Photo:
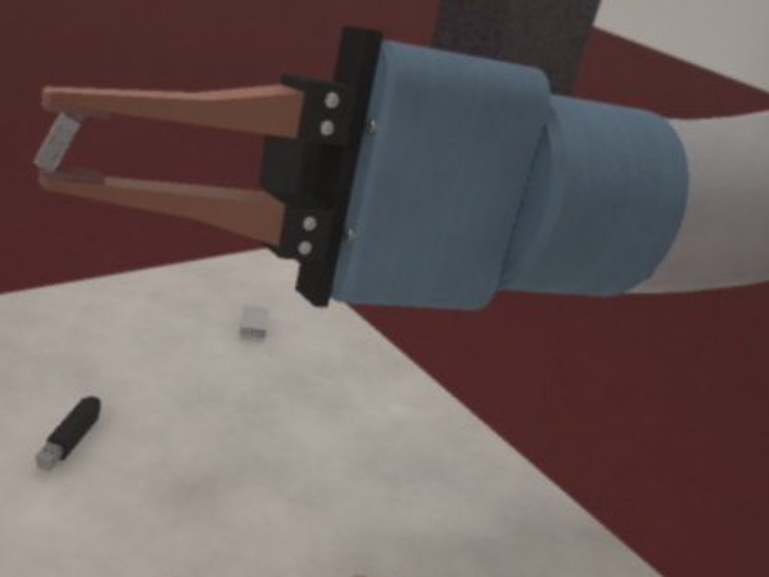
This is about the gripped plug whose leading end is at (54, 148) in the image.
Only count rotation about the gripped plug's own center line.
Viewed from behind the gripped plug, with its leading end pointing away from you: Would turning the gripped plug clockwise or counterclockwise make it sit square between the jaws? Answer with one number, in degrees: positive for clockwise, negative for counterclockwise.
+25.3

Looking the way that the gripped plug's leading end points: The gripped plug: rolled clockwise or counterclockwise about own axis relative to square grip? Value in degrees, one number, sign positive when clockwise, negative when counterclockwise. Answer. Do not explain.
-25.3
